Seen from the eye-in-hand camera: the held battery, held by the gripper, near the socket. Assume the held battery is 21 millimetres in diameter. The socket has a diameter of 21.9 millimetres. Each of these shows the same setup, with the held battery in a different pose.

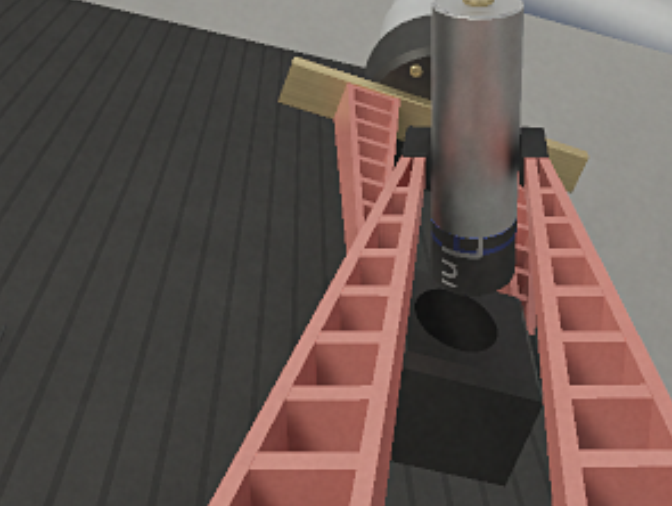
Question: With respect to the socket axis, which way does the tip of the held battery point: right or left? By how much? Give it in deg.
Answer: Right, 19°
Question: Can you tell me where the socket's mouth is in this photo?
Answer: x=456, y=318
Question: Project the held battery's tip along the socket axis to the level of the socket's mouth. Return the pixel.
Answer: x=456, y=306

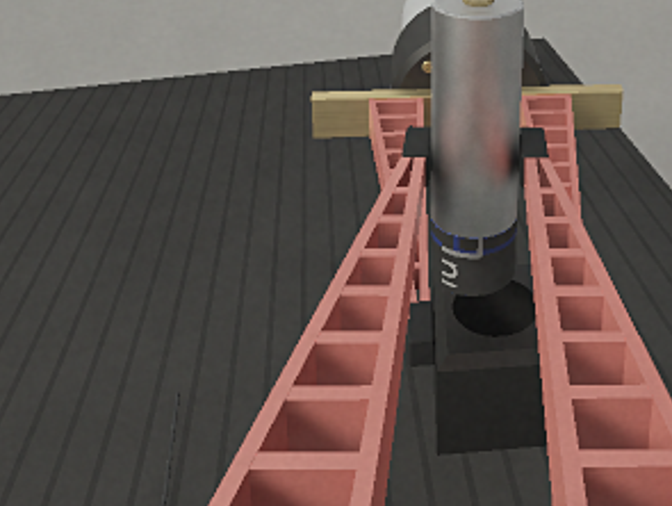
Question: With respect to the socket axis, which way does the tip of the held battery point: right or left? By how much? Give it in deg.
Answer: 0°
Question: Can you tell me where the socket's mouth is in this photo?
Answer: x=495, y=305
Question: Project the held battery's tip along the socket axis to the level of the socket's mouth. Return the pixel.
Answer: x=472, y=305

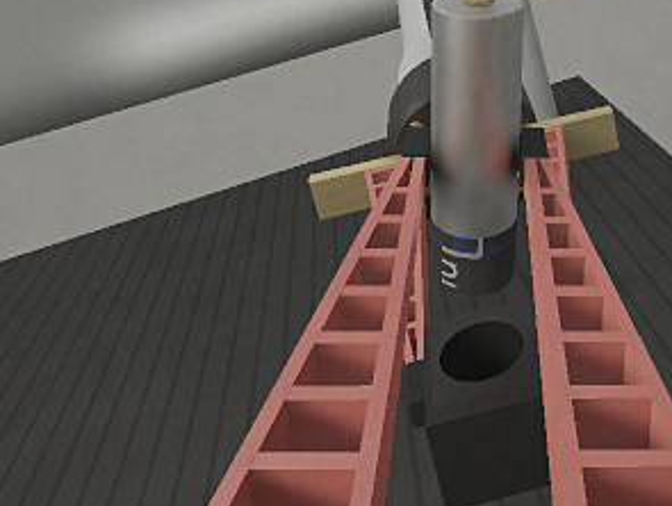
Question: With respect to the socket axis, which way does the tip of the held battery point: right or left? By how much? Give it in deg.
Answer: Left, 12°
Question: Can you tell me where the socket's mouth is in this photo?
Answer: x=481, y=350
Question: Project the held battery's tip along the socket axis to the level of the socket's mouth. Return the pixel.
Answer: x=490, y=344

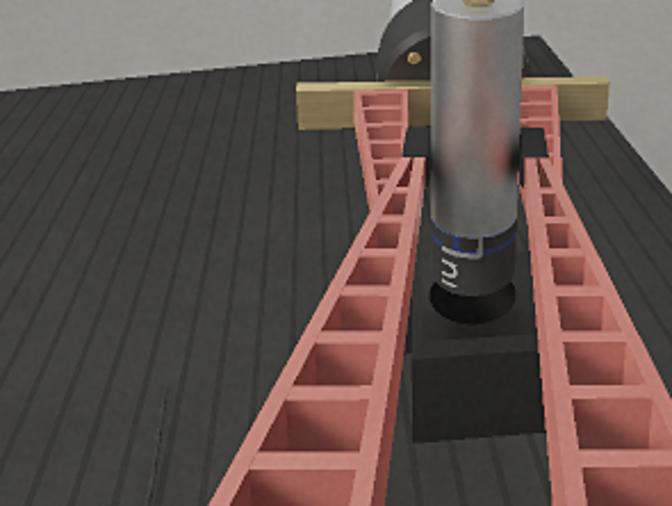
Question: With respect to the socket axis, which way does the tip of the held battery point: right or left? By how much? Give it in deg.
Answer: 0°
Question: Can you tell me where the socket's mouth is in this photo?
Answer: x=472, y=293
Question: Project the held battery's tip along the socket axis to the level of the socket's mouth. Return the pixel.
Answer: x=472, y=293

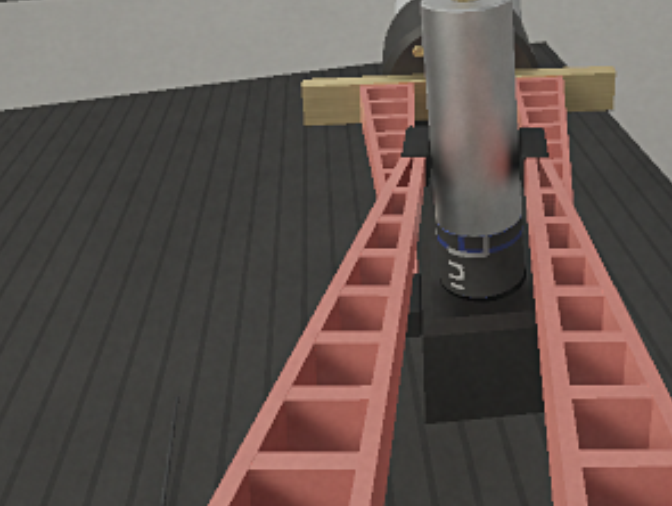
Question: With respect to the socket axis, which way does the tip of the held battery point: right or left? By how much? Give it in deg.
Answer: Right, 3°
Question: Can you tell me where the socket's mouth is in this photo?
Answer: x=482, y=272
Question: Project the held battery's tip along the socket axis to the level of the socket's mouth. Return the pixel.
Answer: x=482, y=278

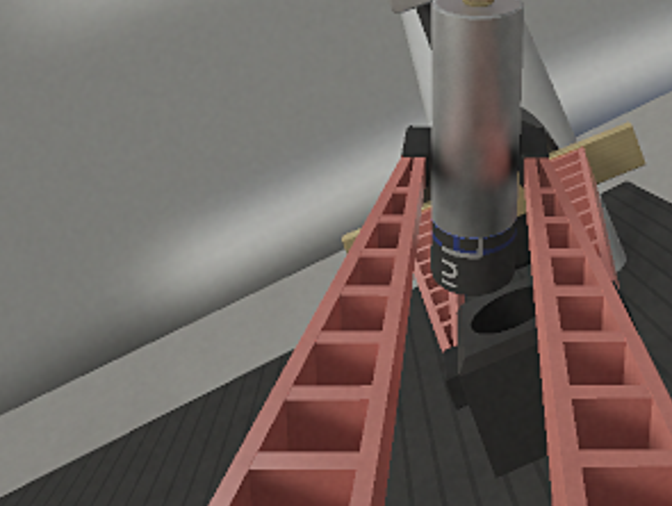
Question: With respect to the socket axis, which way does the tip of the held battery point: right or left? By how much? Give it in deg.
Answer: Left, 18°
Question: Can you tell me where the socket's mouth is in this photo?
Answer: x=511, y=308
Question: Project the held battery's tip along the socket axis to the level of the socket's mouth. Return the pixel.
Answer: x=490, y=317
